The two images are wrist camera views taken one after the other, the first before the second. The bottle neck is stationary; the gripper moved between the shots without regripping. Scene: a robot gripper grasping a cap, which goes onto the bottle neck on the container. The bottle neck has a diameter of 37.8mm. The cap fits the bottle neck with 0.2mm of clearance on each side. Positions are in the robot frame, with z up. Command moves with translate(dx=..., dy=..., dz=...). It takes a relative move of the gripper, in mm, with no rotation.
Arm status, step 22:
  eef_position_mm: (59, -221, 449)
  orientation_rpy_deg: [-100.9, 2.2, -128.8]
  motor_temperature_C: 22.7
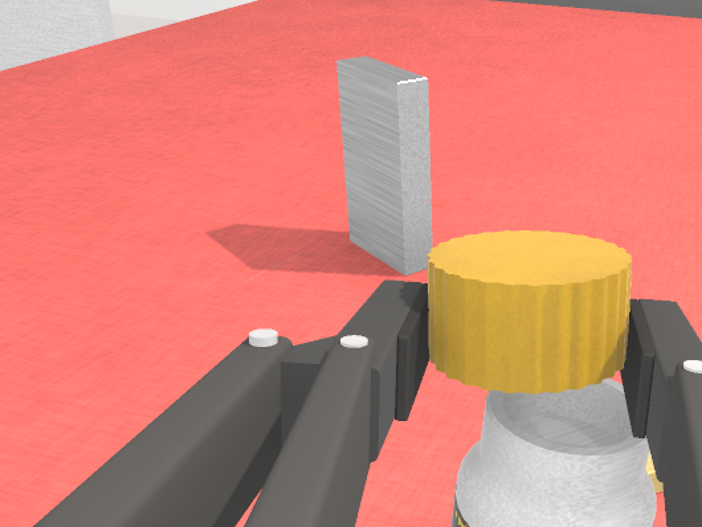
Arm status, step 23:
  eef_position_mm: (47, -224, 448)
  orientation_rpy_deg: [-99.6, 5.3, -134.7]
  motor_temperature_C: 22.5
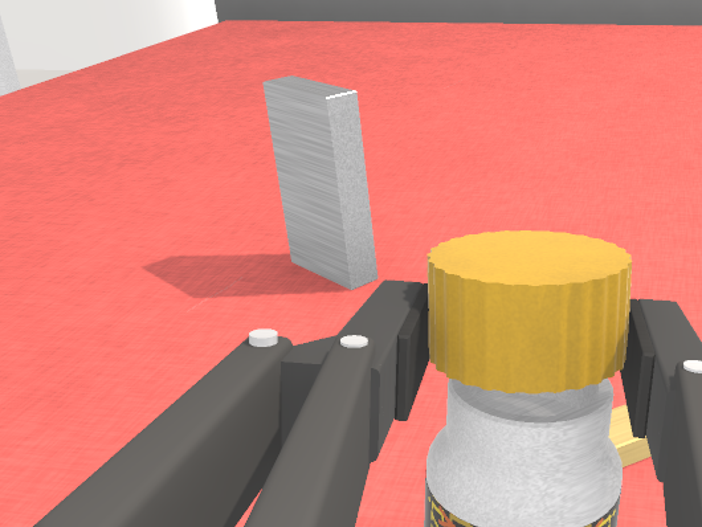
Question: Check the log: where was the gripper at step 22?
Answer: (59, -221, 449)
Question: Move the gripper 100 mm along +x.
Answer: translate(dx=100, dy=0, dz=0)
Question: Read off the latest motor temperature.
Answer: 22.5 C
